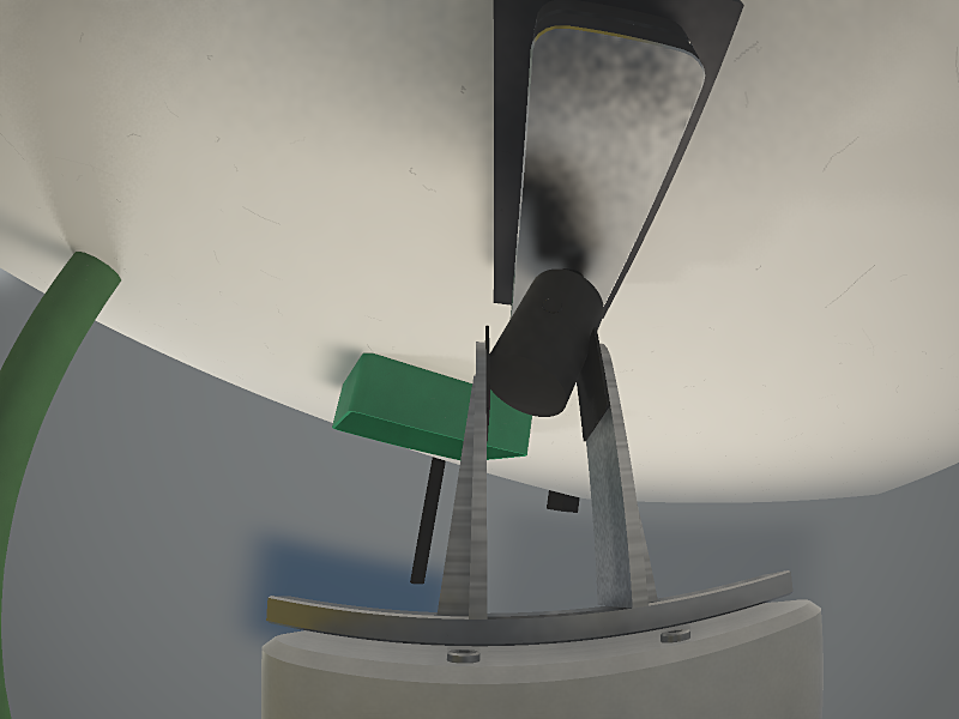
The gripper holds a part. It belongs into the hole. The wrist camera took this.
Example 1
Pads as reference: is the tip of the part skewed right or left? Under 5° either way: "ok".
Right
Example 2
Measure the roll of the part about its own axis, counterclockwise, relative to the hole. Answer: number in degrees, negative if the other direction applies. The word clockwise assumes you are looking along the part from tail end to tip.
7
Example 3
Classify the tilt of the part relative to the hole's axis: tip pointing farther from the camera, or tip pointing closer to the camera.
Farther
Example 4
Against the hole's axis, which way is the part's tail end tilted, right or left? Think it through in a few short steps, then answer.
Tip at [575, 283]
30 mm back along its center line: [537, 360]
If it were straight, that would be at [568, 381]
The difference has a component of 32.4 px left
At about 3.94 px/mm, that's 32.4 / 3.94 = 8.2 mm
Its tail end leans asin(8.2 / 30) = 16° that way, so its tip points right
=> Left
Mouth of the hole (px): [567, 278]
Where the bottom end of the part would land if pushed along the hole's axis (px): [576, 279]
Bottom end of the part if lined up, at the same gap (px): [567, 282]
